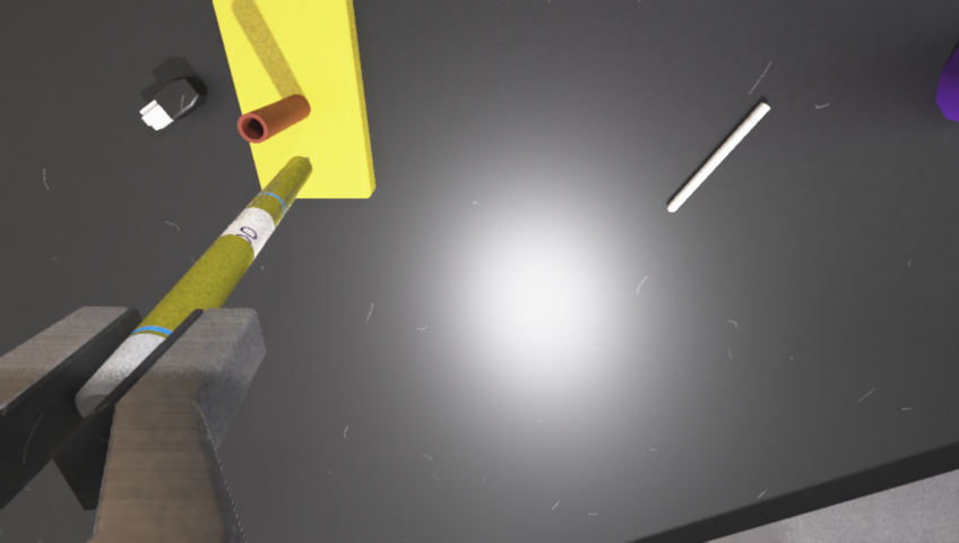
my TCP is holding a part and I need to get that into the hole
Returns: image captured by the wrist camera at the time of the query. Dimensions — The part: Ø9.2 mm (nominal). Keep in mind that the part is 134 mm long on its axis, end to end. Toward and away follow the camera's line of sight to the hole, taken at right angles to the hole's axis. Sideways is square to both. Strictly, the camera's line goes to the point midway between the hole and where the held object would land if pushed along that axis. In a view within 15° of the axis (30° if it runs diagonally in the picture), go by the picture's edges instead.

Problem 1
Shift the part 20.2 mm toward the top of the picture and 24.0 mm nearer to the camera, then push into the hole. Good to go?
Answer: Not yet. That move goes the wrong way. Swing the part's rear end 4° toward the top of the picture and 7° further from the camera, pivoting on its leading end. Move the part 20.2 mm toward the top of the picture and 24.0 mm further from the camera. Then slide it straight in.
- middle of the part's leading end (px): x=308, y=157
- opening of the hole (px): x=252, y=128
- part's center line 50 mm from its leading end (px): x=273, y=202
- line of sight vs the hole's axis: 30°
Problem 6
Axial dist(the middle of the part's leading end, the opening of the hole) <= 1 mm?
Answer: no
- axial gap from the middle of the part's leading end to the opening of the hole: 20.4 mm
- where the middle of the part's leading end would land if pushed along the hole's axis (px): x=324, y=145
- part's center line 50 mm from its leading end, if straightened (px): x=250, y=202
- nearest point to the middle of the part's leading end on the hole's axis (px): x=229, y=139
